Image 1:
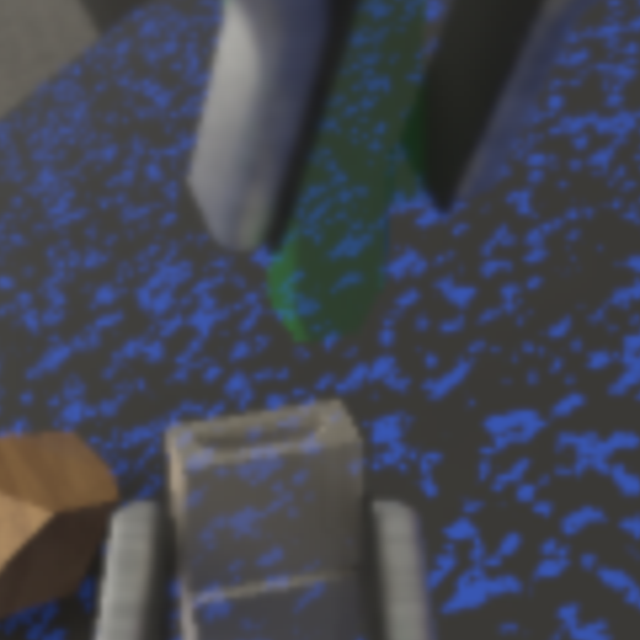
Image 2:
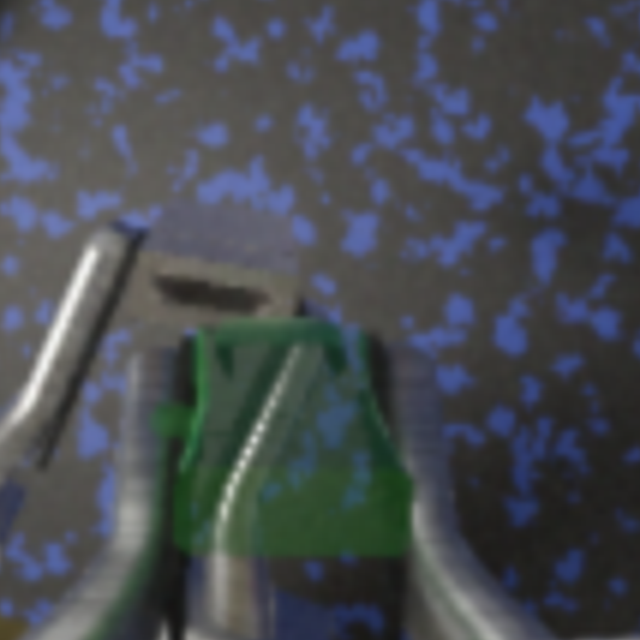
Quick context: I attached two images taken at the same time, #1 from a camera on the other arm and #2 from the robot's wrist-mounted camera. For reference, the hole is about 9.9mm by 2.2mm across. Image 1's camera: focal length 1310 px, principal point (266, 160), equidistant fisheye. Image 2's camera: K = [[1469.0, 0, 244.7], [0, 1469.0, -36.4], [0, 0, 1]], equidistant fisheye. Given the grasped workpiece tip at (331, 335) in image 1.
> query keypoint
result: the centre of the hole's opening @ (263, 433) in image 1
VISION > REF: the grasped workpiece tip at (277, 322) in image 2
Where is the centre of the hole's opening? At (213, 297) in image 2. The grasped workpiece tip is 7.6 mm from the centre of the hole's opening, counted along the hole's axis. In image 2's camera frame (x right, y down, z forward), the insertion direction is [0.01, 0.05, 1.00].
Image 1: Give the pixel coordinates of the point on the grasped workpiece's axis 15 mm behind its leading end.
(338, 148)
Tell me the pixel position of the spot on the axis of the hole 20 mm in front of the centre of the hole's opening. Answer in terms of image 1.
(256, 189)
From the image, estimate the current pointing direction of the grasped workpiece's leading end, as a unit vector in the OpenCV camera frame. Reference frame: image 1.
[-0.01, 0.91, 0.41]
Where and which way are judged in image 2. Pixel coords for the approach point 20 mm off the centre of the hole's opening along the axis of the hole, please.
(203, 345)
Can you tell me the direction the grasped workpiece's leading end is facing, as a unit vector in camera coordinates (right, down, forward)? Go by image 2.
[0.00, 0.01, 1.00]
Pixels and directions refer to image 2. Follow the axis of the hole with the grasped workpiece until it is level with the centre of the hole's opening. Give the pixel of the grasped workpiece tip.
(277, 305)
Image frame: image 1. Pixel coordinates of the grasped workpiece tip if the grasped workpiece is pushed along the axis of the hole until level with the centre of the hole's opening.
(331, 421)
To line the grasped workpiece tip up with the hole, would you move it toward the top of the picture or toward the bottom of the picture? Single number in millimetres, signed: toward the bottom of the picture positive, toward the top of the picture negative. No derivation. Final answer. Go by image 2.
-0.7
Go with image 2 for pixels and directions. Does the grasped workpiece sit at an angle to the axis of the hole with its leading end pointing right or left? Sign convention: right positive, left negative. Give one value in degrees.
-0.7
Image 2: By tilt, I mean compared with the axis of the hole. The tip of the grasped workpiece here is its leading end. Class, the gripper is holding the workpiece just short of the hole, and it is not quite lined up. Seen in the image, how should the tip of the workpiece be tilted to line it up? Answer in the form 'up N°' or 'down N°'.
down 2.7°
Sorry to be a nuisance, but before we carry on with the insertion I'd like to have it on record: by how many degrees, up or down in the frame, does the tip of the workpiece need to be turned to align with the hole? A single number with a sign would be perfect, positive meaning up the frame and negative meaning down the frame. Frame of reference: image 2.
-2.7°
